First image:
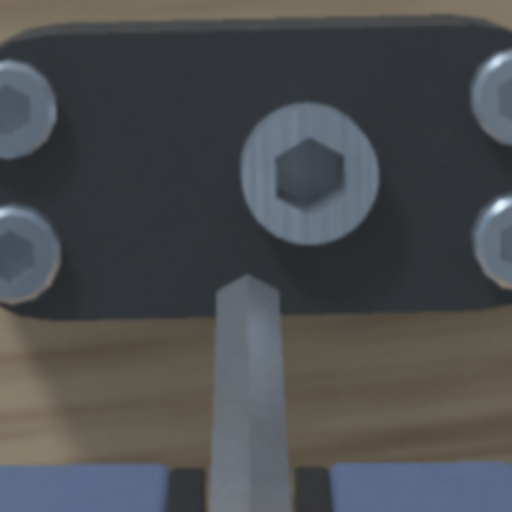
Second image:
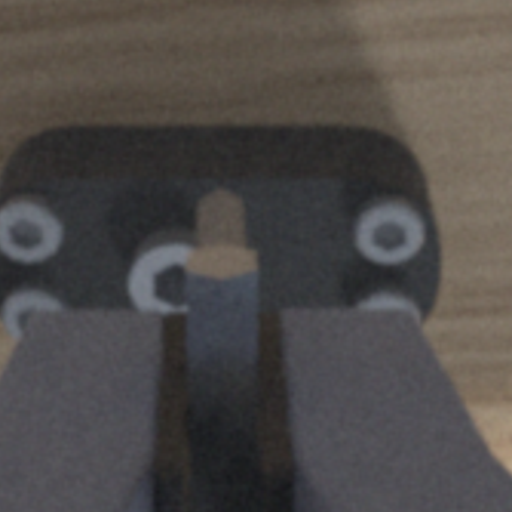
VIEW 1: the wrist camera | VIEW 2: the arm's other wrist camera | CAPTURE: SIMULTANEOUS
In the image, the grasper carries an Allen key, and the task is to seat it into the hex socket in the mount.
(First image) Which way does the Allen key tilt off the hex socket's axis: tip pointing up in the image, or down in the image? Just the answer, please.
Up
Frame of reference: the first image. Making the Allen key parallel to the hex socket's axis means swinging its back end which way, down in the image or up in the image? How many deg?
9° up
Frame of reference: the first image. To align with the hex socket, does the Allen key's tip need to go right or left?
Right
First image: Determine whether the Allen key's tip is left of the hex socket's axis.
Yes
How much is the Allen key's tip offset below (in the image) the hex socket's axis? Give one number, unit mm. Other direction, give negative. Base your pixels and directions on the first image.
8.9
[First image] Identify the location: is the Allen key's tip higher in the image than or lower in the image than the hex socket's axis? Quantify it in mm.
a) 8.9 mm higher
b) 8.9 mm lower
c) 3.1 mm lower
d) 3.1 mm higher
b
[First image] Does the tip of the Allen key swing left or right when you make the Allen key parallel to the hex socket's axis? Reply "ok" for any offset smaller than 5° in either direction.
ok
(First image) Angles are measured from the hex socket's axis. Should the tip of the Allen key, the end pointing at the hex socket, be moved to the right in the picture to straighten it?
No
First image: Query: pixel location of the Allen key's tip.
[248, 306]
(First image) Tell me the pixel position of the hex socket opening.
[310, 176]
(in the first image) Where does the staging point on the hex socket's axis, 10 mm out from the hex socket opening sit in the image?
[321, 201]
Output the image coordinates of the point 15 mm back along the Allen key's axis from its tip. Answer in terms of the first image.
[249, 400]
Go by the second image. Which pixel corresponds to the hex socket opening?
[177, 286]
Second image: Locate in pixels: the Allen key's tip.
[220, 211]
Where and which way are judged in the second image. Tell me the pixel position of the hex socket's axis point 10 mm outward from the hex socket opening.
[170, 350]
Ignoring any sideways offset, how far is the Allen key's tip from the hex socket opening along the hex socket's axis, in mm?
0.4 mm
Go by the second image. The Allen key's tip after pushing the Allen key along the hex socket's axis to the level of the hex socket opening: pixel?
[220, 209]
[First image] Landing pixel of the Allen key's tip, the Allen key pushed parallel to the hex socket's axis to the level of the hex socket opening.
[247, 304]
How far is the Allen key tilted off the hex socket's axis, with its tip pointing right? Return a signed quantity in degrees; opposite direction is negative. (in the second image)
-1
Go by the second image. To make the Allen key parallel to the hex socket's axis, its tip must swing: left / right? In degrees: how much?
1° right
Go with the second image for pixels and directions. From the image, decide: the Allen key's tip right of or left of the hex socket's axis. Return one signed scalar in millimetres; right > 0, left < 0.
3.7
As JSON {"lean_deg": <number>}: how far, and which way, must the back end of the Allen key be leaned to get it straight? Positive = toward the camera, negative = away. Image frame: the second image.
{"lean_deg": -9}
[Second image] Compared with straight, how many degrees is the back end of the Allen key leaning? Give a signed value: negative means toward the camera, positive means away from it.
-9°
